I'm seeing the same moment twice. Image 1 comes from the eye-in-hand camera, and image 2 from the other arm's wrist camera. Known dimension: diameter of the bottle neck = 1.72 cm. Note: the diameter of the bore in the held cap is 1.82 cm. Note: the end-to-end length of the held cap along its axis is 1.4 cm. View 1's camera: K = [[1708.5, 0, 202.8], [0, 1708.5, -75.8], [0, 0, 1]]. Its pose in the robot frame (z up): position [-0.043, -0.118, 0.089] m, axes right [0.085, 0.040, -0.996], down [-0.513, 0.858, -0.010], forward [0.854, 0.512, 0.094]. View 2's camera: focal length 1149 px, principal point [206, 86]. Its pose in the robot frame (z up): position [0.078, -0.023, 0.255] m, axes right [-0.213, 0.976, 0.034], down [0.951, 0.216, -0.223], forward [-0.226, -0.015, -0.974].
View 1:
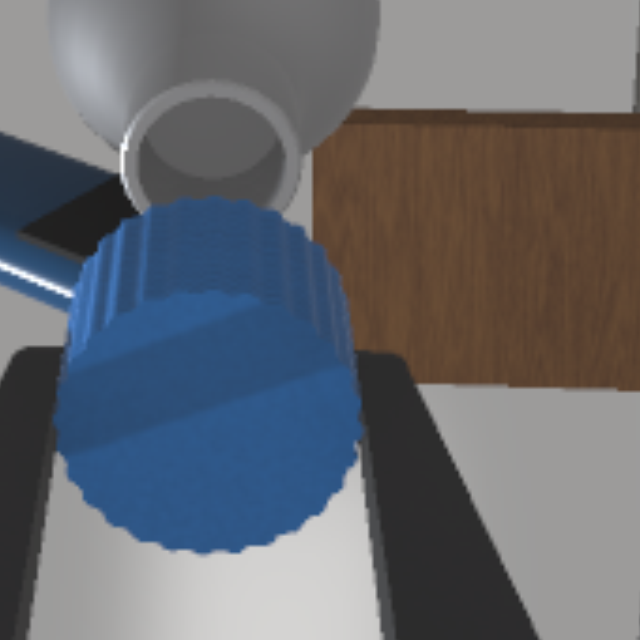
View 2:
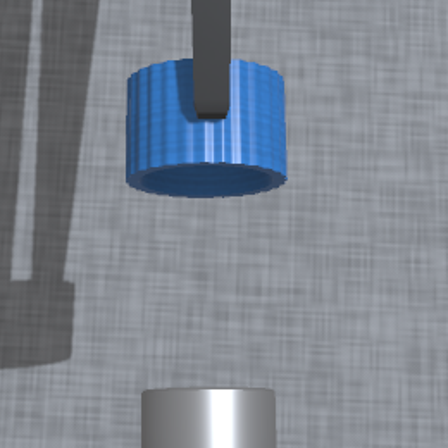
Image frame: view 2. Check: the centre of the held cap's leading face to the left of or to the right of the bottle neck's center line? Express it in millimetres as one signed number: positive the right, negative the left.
0.0

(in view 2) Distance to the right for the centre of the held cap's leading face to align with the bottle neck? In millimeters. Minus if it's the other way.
0.0
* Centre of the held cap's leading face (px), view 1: [209, 320]
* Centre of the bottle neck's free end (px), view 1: [211, 165]
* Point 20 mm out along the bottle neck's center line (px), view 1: [209, 273]
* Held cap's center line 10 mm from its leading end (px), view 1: [208, 393]
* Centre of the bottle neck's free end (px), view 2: [208, 390]
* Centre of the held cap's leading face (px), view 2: [206, 181]
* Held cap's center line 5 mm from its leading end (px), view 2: [205, 145]
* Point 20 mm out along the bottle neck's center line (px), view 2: [206, 235]
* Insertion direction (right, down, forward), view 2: [0.01, 0.95, -0.30]
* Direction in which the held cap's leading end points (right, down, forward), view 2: [0.01, 0.95, -0.30]
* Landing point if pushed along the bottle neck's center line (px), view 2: [208, 390]
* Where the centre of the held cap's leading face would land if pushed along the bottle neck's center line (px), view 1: [211, 165]
